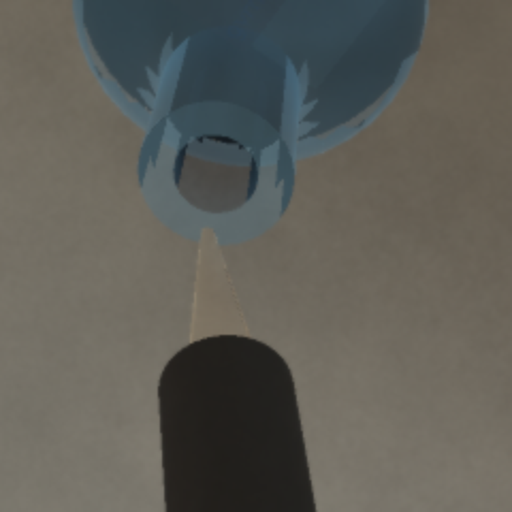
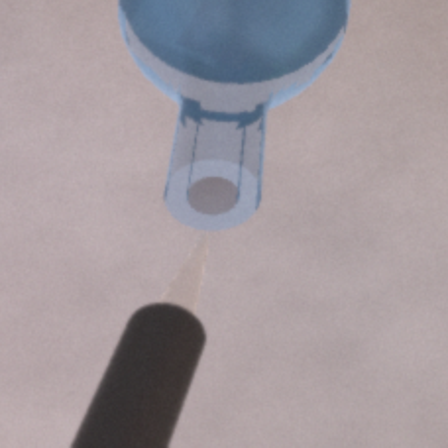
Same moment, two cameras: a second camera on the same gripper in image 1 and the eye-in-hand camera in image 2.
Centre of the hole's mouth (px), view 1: [215, 174]
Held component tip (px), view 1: [207, 233]
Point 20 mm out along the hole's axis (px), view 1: [193, 298]
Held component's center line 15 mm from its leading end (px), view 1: [222, 364]
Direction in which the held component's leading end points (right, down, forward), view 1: [0.01, -0.39, 0.92]
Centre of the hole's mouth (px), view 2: [213, 195]
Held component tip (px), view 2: [206, 235]
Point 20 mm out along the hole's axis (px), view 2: [198, 316]
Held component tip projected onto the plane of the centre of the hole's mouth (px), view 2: [212, 190]
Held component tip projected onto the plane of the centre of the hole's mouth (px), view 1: [215, 186]
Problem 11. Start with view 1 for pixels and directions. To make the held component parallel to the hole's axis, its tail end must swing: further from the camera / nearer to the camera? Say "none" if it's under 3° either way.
Nearer
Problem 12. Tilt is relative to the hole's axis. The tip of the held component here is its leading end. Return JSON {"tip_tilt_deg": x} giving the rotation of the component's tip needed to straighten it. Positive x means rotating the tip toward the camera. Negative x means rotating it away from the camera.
{"tip_tilt_deg": -7}
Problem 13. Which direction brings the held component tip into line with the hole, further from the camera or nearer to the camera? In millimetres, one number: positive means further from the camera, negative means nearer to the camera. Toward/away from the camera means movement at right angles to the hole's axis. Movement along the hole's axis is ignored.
-1.0
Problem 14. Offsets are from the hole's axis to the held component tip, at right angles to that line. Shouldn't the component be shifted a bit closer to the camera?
Yes
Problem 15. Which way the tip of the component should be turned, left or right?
It should be turned to the right.
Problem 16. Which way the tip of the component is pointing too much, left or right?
It points too much to the left.
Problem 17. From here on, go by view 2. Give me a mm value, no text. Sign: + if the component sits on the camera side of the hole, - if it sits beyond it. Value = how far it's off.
1.0
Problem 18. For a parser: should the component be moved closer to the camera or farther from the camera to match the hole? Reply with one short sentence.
It should be moved farther from the camera.
